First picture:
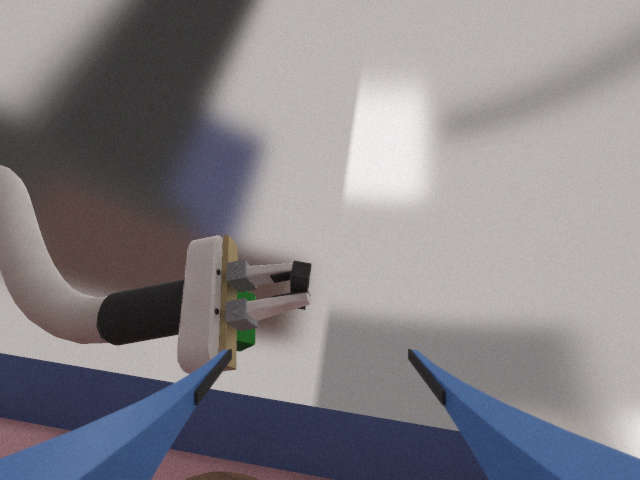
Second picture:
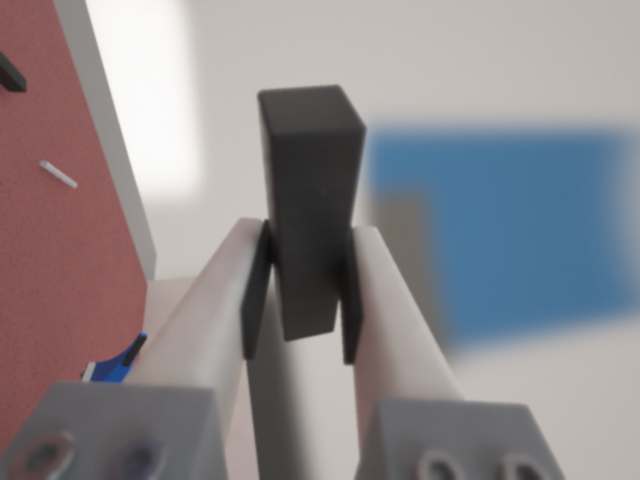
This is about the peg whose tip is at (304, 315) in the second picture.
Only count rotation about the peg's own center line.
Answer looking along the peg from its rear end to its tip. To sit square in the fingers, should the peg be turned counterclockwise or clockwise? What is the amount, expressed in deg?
clockwise, 16°

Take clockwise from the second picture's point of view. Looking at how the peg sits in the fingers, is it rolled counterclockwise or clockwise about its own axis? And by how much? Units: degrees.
counterclockwise, 16°

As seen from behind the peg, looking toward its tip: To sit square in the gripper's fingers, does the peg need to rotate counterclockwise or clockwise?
clockwise

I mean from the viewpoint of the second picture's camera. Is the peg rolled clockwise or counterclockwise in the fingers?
counterclockwise
